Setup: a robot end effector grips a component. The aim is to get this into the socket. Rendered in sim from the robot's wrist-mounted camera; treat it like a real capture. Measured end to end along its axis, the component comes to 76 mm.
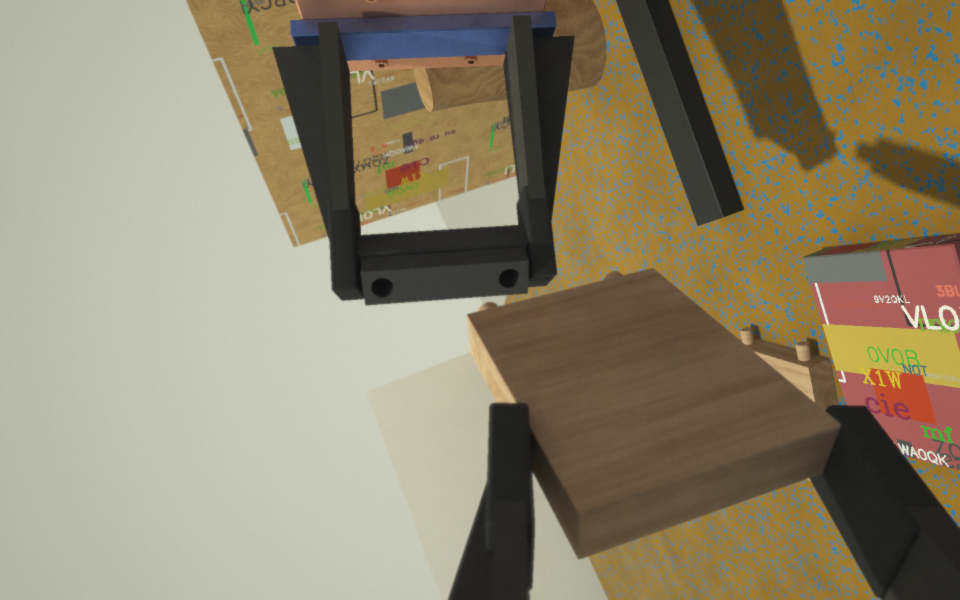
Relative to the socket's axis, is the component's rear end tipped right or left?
right
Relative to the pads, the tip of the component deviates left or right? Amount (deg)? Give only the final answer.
left, 20 deg
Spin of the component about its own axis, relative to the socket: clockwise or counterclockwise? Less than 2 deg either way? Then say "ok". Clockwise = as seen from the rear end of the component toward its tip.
counterclockwise
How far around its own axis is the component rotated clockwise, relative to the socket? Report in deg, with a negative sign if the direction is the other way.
-4
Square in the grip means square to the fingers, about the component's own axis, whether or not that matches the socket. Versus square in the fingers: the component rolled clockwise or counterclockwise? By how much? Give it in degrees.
counterclockwise, 4 deg
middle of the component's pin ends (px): (551, 295)
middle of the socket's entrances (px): (446, 283)
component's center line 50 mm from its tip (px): (640, 403)
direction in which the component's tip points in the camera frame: [-0.31, -0.49, 0.81]
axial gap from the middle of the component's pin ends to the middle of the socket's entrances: 13.8 mm
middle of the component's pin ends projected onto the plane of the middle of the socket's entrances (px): (541, 272)
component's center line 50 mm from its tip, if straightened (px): (598, 410)
